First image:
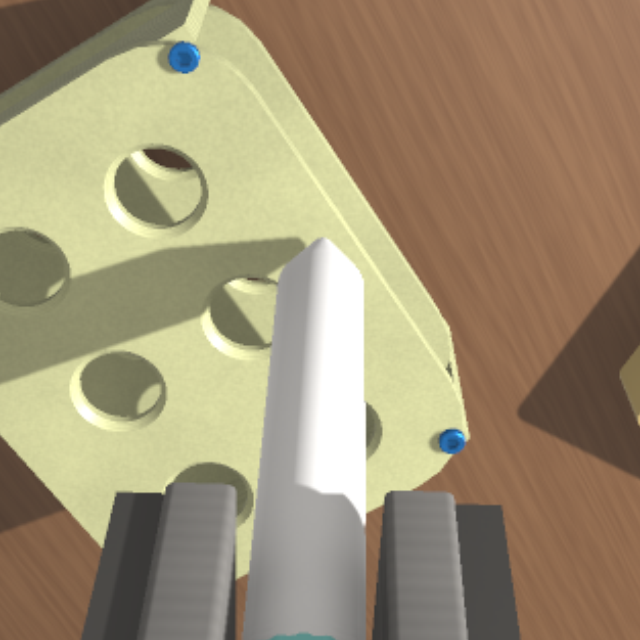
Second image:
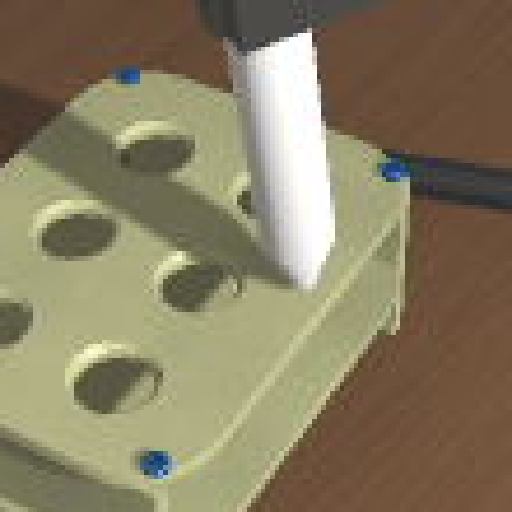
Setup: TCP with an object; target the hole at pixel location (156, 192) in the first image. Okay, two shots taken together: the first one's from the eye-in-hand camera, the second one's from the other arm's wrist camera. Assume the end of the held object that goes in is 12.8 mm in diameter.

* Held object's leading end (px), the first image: (322, 246)
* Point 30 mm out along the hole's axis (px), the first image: (127, 280)
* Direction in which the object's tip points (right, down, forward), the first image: [-0.02, -0.53, 0.85]
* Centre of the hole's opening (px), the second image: (274, 192)
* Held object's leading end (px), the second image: (304, 283)
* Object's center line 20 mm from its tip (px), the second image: (291, 199)
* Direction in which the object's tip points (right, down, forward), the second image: [0.17, 0.72, 0.67]
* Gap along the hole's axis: 2.8 mm
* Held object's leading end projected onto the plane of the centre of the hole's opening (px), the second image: (304, 295)
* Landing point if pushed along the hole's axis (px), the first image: (322, 238)
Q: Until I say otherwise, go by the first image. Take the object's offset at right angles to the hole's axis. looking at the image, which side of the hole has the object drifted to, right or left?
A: right
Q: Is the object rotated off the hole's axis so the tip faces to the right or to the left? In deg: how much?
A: 0.1° right
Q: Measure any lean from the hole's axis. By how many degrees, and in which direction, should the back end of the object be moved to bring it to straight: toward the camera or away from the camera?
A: 6.5°, toward the camera
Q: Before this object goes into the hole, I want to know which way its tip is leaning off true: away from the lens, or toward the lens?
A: Toward the lens
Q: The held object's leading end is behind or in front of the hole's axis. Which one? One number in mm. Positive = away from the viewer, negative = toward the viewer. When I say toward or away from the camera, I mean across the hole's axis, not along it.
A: 3.4
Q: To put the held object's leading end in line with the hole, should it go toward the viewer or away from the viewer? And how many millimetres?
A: 3.4 mm toward
